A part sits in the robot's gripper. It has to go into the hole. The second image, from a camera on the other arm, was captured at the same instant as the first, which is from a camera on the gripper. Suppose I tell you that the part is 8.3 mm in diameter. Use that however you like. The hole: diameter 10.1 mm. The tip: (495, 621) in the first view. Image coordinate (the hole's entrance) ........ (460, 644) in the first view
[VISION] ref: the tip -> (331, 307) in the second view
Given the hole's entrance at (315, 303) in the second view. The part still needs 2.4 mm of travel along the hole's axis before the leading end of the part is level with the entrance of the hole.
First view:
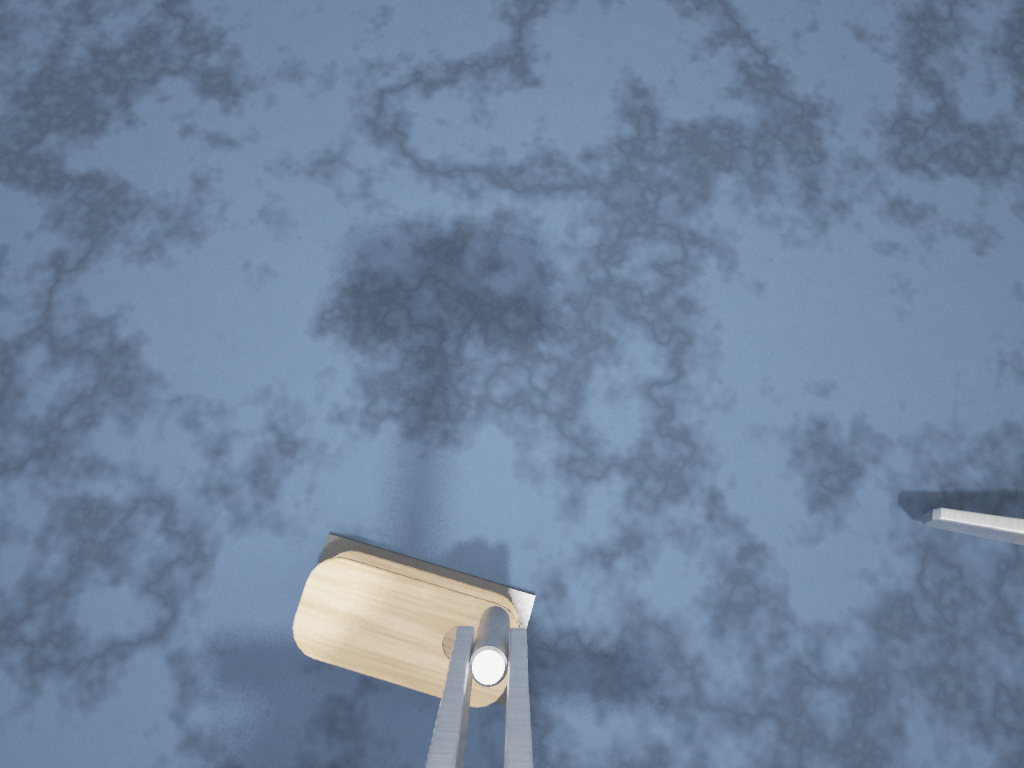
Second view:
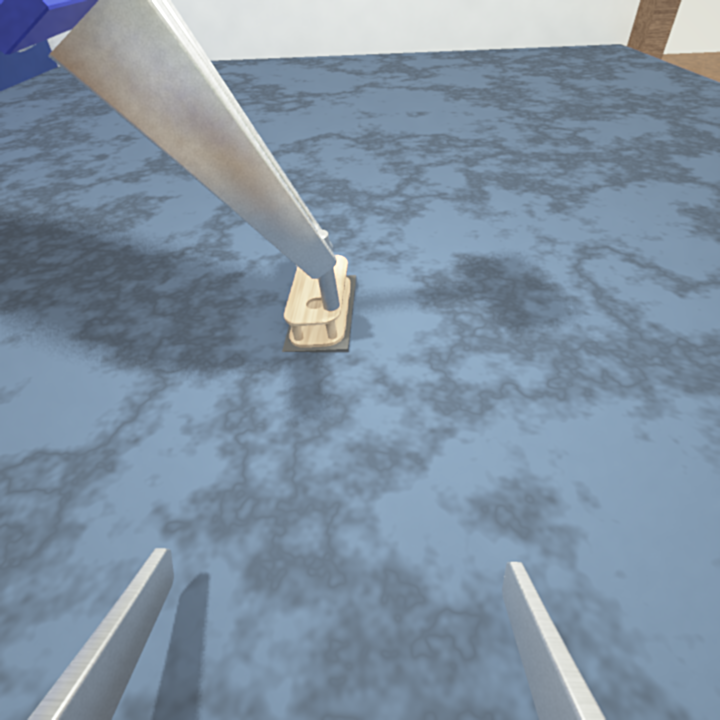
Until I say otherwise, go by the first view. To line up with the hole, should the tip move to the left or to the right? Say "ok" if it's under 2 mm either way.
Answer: Left
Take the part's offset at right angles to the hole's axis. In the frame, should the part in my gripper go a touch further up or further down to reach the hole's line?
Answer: down
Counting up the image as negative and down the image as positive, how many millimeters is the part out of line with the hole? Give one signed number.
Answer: -6.8 mm
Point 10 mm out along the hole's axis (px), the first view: (456, 655)
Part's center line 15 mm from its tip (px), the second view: (327, 280)
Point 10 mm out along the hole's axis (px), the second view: (312, 286)
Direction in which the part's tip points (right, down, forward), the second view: [0.11, 0.74, 0.66]
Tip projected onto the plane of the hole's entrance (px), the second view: (332, 311)
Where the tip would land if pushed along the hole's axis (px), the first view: (495, 618)
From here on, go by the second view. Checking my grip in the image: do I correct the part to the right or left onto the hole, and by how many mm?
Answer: Left, 7.4 mm
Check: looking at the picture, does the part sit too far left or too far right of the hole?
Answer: Too far right
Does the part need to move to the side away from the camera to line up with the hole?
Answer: Yes
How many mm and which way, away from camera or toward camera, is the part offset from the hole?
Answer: 9.6 mm toward the camera.
